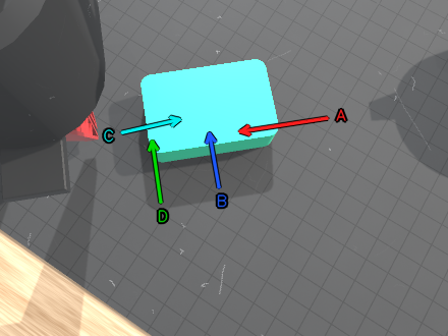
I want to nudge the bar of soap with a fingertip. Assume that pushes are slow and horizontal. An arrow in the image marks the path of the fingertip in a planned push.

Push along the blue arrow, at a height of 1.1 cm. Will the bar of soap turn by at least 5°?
No.
